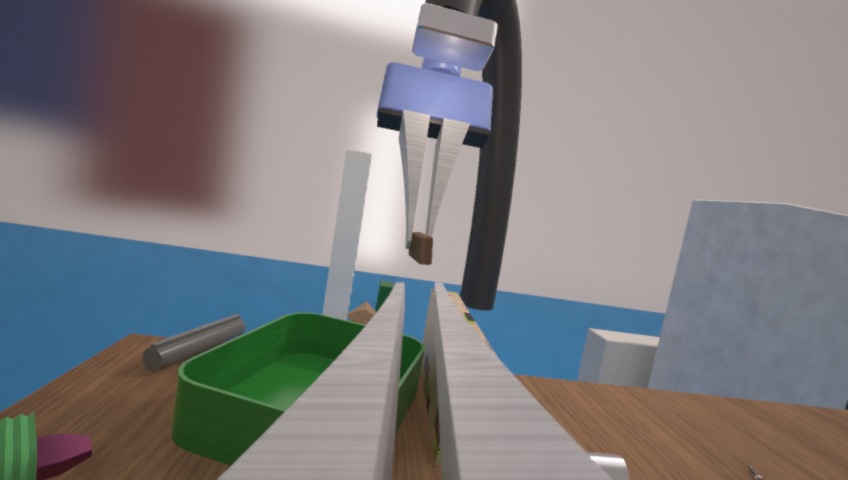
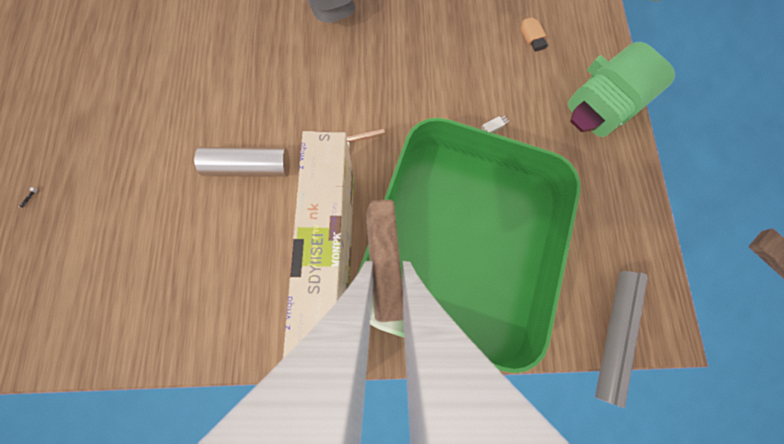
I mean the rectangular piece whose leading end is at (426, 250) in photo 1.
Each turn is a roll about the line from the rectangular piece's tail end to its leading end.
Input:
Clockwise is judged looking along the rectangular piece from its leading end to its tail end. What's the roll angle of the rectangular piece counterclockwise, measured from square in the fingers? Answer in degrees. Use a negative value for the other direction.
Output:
8
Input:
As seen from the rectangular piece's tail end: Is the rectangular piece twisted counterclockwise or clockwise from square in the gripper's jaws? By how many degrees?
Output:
8° clockwise
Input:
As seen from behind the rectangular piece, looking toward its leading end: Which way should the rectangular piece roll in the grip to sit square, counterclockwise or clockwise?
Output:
counterclockwise
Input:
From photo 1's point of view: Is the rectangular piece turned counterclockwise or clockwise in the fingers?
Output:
counterclockwise
